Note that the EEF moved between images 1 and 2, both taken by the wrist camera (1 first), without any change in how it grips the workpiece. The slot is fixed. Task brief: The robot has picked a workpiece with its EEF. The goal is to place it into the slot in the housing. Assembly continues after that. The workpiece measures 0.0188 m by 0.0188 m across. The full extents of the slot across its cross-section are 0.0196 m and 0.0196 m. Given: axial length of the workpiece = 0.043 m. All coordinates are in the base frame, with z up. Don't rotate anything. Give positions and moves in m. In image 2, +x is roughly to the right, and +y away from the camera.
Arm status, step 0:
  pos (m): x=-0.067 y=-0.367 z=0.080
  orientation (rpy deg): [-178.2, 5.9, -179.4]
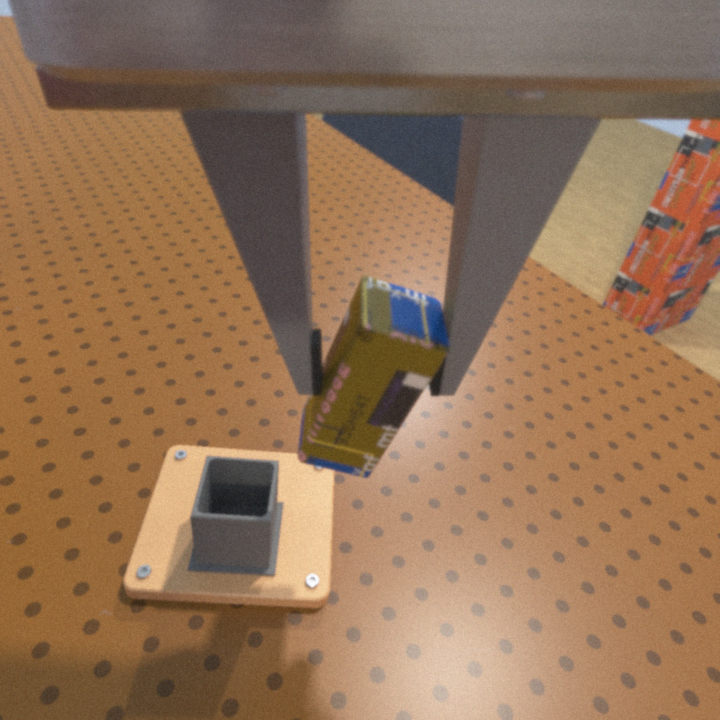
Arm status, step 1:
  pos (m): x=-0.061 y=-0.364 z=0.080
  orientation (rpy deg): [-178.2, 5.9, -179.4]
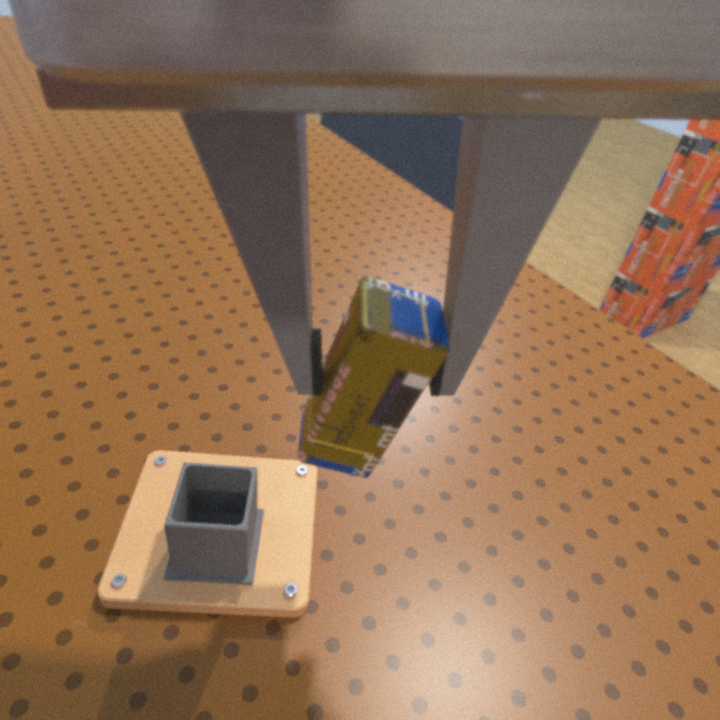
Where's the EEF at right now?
x=-0.061 y=-0.364 z=0.080
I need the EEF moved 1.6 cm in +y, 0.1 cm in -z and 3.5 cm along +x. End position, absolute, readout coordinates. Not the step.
x=-0.026 y=-0.348 z=0.079
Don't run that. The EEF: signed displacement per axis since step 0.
x=0.006 y=0.003 z=0.000
